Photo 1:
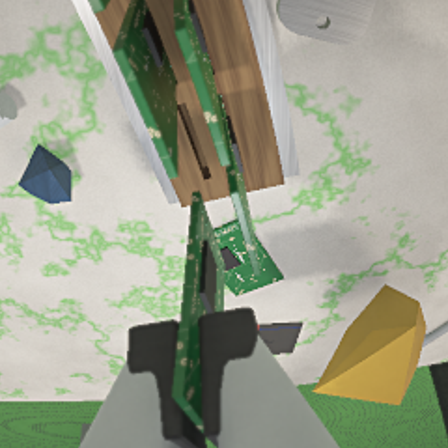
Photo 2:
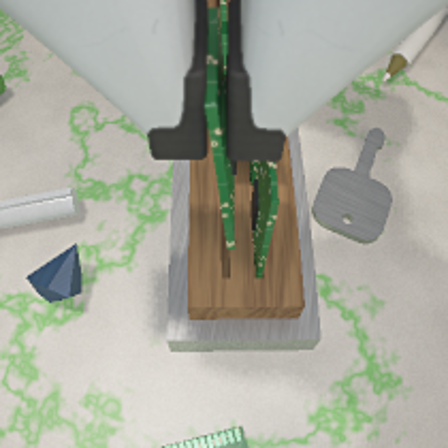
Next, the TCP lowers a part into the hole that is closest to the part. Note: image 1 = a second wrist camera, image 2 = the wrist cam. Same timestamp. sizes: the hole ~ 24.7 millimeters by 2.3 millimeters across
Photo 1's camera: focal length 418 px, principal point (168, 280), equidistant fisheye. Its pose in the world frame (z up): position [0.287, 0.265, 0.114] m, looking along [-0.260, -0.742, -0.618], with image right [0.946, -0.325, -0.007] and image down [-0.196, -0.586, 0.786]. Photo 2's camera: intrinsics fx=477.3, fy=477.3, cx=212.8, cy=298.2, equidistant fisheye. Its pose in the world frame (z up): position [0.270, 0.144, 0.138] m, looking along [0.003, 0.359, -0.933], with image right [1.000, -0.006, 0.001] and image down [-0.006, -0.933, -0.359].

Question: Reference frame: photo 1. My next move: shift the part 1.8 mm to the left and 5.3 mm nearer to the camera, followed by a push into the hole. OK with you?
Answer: Not yet. Tilt the part's tail end 5.5° to the right, pivoting on its tip. Then make that move, and guide it straight in.
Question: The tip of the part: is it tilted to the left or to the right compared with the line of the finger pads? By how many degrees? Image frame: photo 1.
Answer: Right, 5.6°
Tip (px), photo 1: (210, 230)
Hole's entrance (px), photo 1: (195, 143)
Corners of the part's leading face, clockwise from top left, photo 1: (192, 191), (199, 190), (225, 264), (218, 265)
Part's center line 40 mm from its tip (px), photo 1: (199, 407)
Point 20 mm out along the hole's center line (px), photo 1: (199, 192)
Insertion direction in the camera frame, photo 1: [0.01, -0.79, 0.62]
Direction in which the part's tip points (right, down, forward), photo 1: [0.10, -0.80, 0.59]
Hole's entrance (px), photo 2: (225, 237)
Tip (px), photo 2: (231, 201)
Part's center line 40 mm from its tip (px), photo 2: (213, 63)
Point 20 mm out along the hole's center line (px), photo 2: (227, 198)
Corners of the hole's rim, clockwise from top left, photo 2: (220, 200), (228, 200), (230, 278), (221, 278)
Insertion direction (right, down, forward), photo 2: [0.00, 0.36, 0.93]
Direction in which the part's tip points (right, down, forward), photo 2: [0.10, 0.36, 0.93]
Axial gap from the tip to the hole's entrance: 27.0 mm
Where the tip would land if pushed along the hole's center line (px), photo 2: (227, 255)
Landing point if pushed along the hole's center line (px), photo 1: (203, 159)
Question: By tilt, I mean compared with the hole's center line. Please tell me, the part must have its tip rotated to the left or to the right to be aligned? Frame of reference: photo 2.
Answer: To the left.
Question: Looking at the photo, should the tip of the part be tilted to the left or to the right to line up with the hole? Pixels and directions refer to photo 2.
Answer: To the left.
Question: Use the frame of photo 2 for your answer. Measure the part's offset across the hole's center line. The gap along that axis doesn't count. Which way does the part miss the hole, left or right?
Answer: right
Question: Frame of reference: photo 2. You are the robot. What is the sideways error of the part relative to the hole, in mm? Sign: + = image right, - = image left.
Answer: +1.0 mm
